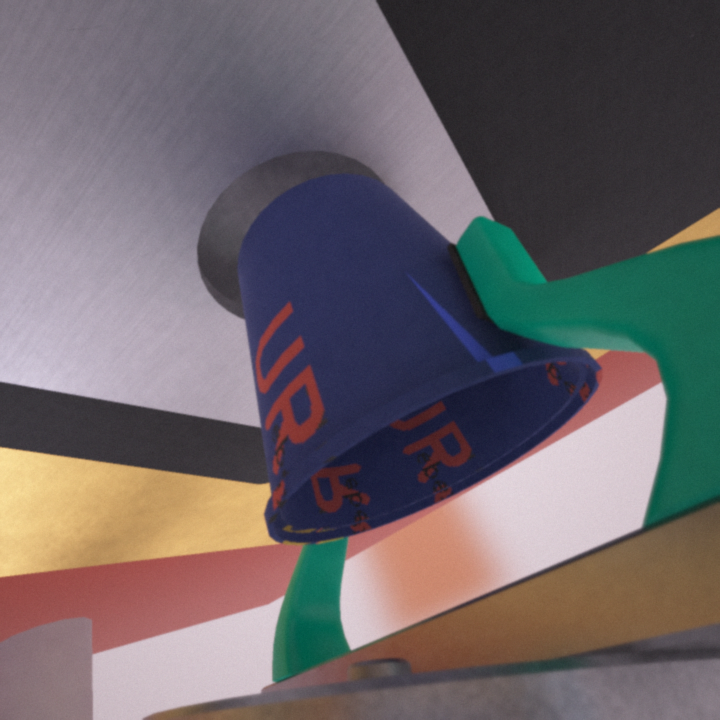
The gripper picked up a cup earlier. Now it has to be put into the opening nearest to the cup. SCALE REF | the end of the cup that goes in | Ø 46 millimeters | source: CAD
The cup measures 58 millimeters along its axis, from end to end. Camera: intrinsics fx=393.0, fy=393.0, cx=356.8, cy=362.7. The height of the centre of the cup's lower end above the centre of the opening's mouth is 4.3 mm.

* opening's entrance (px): [305, 254]
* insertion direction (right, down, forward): [-0.37, -0.77, 0.52]
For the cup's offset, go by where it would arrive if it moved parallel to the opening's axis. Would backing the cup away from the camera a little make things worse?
Yes
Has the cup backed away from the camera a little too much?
Yes
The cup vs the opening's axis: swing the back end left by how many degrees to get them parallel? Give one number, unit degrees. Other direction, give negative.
0
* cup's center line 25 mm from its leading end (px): [367, 333]
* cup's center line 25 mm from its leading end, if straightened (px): [367, 333]
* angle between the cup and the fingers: 19°
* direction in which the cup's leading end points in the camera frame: [-0.37, -0.77, 0.52]
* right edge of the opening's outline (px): [395, 208]
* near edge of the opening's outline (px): [256, 165]
